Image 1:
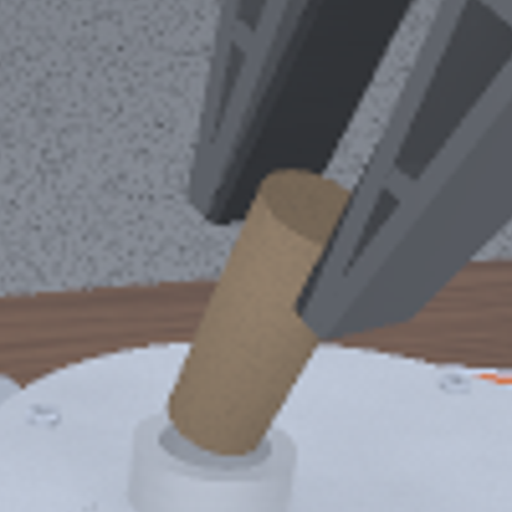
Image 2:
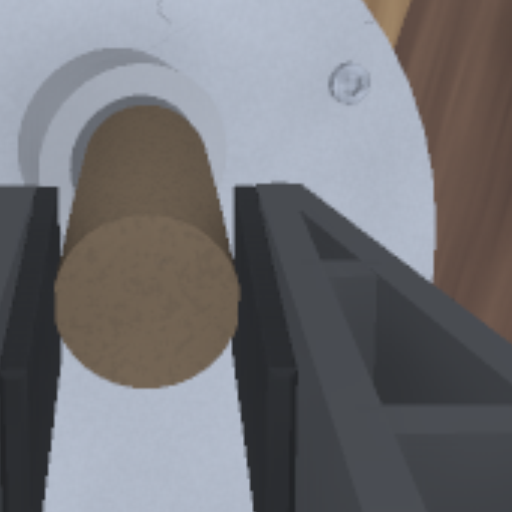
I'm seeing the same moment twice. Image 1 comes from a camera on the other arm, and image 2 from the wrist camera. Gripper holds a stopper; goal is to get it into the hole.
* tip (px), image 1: [214, 420]
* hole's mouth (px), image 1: [215, 443]
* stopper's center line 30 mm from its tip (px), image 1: [298, 254]
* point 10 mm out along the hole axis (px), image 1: [223, 378]
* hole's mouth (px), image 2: [135, 161]
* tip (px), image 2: [146, 164]
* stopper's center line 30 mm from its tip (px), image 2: [146, 269]
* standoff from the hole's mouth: 4 mm
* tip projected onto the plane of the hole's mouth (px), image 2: [134, 154]
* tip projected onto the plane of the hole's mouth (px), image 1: [211, 445]

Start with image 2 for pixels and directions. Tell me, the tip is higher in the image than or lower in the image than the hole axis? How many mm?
higher, 1 mm

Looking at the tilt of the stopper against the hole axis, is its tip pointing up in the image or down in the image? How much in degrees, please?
up, 1.3°

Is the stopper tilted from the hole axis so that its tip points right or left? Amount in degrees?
right, 20.6°

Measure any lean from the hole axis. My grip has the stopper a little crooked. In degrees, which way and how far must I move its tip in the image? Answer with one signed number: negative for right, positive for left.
20.6°
